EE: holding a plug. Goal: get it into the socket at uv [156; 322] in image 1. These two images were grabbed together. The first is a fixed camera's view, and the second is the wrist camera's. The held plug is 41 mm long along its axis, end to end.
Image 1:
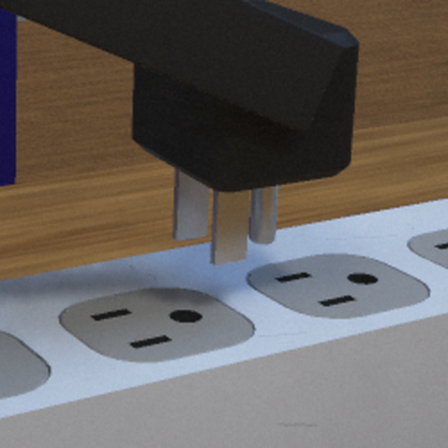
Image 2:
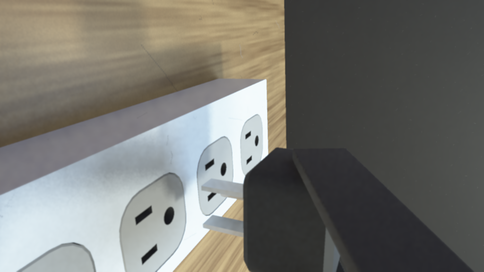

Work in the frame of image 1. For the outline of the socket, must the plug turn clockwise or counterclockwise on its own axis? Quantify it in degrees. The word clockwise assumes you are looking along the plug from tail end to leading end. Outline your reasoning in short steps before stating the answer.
Across its leading end, its midline runs from [193, 252] to [272, 239]
Matched to the socket, that would run from [194, 253] to [271, 238]
So it's rolled about 2° clockwise
=> 2 degrees counterclockwise
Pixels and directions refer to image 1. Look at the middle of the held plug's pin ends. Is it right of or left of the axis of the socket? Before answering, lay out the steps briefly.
Leading end at [233, 245], socket at [156, 322]
Gap along the axis ≈ 10.0 mm
Pushed straight in, it lands at [231, 299]
Its miss has a component of 73.7 px right
Scale that way ≈ 5.81 px/mm
Offset = 73.7 / 5.81 = 12.7 mm
=> right
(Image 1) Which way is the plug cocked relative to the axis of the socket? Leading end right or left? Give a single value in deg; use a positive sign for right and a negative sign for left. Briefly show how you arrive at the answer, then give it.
Leading end at [233, 245]
20 mm back along its center line: [239, 136]
If it were straight, that would be at [238, 135]
The difference has a component of 0.6 px right
At about 5.86 px/mm, that's 0.6 / 5.86 = 0.1 mm
Its tail end leans asin(0.1 / 20) = 0° that way
=> 0
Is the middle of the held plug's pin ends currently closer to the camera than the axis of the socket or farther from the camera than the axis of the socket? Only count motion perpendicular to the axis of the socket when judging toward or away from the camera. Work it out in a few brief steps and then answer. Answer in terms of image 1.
Image 1: leading end at [233, 245], socket at [156, 322]
Image 2: leading end at [213, 196], socket at [157, 225]
Let g be the gap along the axis, d the offset away from image 1's camera, and s the offset to the right in image 1
s ≈ 12.7 mm
In image 1 it looks 13.7 mm out along the axis: 0.92 g + 0.39 d - 0.01 s = 13.7
In image 2 it looks -12.6 mm across the axis (down is positive): -1.0 d - 0.05 s = -12.6
Solving: g = 10.0 mm, d = 12.0 mm
=> farther
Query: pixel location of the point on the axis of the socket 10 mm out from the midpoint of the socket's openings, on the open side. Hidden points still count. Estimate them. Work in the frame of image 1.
[158, 266]
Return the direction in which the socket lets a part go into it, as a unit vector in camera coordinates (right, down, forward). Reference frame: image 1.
[-0.02, 0.97, 0.23]
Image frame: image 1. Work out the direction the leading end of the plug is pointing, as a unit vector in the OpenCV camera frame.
[-0.03, 0.97, 0.25]
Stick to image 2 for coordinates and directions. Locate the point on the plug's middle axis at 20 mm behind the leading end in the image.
[272, 207]
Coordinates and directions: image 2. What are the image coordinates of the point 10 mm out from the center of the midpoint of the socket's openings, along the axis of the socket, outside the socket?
[186, 231]
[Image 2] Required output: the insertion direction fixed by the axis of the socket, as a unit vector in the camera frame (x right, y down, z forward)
[-0.92, -0.08, 0.38]
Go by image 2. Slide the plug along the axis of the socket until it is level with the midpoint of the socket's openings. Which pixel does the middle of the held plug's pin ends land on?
[187, 191]
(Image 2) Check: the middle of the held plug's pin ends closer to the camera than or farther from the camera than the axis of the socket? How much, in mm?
12.9 mm farther
